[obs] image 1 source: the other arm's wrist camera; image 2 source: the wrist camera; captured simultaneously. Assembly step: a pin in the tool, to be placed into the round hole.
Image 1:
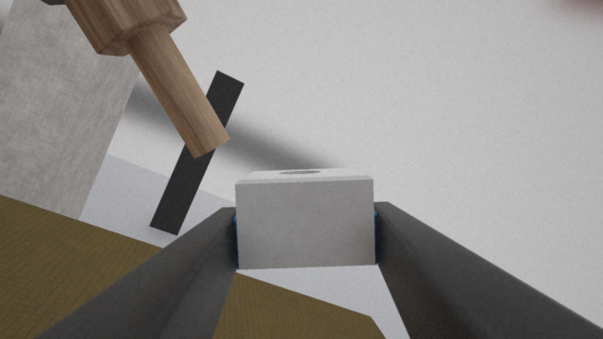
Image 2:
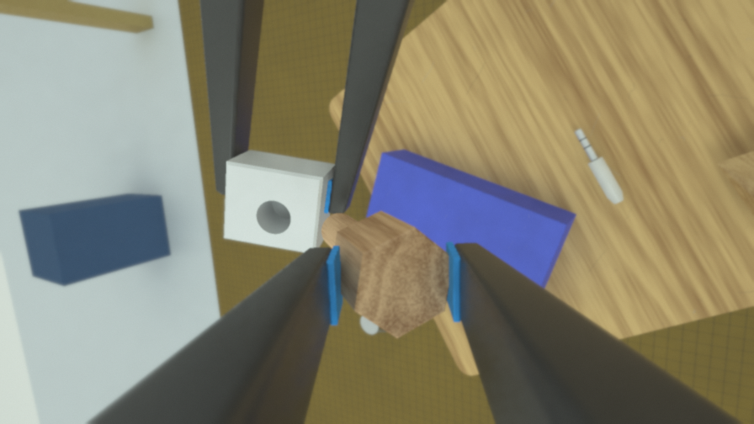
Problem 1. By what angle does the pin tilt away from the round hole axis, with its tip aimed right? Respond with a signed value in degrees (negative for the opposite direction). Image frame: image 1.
26
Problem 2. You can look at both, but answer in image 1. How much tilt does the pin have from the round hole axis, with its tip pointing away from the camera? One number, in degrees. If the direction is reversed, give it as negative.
8
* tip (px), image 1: [212, 148]
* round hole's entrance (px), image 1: [299, 172]
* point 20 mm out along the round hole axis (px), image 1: [297, 114]
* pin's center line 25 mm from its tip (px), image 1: [172, 80]
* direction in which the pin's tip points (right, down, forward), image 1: [0.46, 0.85, 0.25]
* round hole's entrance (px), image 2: [273, 217]
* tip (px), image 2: [338, 230]
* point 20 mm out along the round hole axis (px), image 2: [256, 234]
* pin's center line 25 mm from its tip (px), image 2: [358, 245]
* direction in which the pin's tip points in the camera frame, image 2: [-0.35, -0.18, 0.92]
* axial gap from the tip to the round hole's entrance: 9.6 mm
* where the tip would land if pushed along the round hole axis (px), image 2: [342, 222]
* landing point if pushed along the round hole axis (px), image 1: [213, 176]
